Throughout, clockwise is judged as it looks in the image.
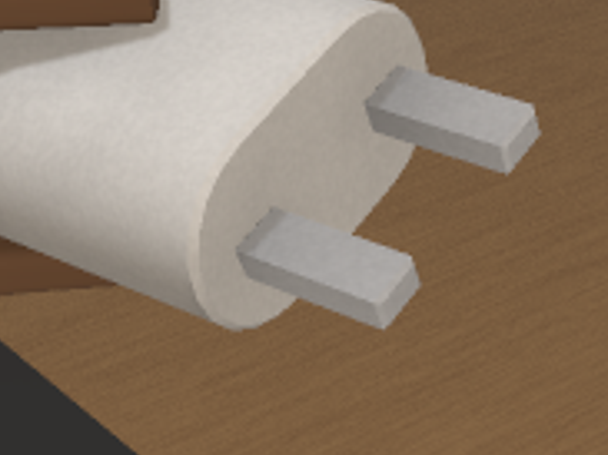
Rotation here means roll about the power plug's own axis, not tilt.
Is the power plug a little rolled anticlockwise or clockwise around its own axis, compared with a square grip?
Anticlockwise
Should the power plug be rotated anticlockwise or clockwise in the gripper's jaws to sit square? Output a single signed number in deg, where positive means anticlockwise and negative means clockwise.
-18
